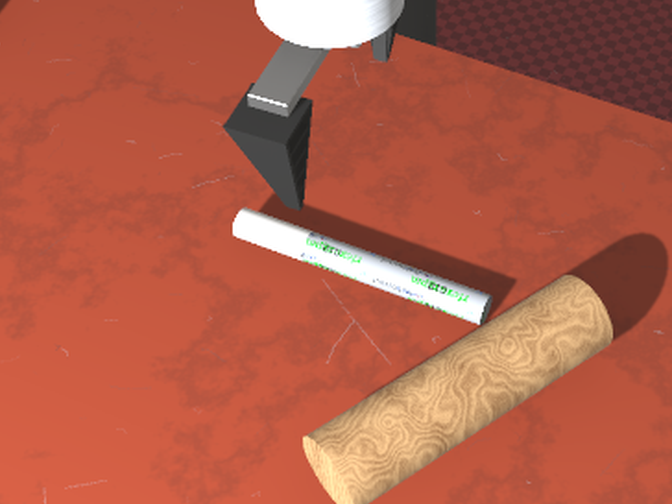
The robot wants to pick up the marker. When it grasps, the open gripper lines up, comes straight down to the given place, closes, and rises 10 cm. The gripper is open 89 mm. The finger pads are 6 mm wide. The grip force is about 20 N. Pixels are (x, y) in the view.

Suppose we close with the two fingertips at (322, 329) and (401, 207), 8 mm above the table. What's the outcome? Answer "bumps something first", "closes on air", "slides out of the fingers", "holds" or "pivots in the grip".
holds
